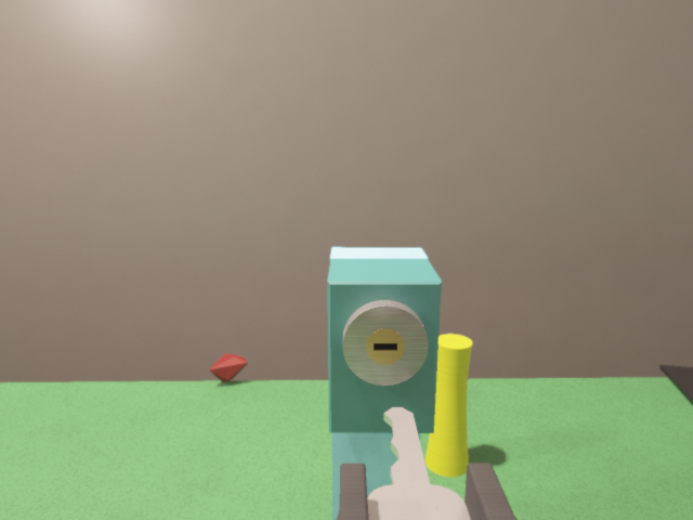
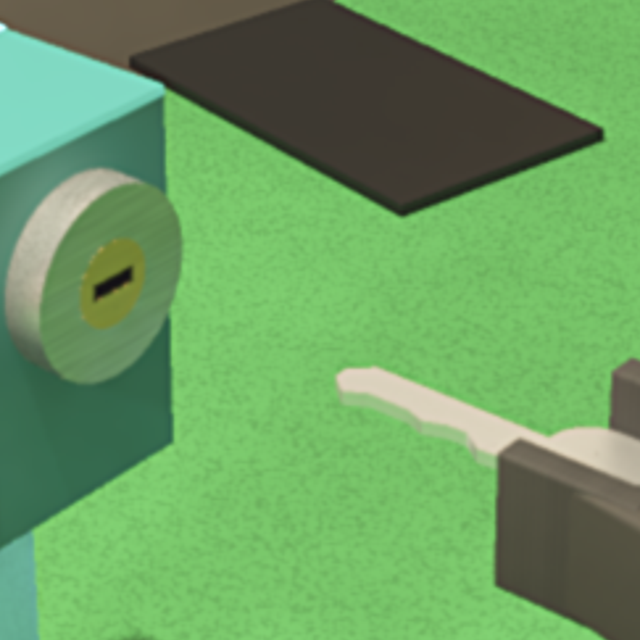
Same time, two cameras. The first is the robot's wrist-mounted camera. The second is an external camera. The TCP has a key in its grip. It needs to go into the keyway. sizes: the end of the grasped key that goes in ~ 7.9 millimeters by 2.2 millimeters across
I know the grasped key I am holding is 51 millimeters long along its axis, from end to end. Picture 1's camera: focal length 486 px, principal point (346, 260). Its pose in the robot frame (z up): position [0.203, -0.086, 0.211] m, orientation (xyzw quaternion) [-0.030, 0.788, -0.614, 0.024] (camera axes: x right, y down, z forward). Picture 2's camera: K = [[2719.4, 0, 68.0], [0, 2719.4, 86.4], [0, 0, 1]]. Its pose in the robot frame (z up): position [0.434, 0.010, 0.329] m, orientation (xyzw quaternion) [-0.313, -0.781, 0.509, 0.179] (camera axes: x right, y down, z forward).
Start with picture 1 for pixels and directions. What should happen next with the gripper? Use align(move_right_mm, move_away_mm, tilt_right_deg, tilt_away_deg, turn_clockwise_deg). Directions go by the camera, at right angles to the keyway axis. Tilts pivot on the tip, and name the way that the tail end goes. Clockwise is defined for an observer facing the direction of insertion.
align(-0.1, 0.0, 0, 0, 0)
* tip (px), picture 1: (396, 410)
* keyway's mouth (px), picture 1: (385, 346)
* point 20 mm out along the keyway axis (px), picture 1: (389, 372)
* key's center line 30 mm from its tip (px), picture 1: (410, 486)
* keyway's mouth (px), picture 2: (113, 283)
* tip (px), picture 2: (341, 379)
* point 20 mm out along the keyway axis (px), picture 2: (217, 327)
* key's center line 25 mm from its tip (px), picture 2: (494, 442)
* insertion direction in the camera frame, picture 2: [-0.72, -0.26, 0.64]
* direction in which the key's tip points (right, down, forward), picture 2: [-0.73, -0.26, 0.64]
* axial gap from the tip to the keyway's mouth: 42 mm
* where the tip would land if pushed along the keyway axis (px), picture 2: (113, 282)
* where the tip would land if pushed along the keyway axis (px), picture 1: (385, 346)
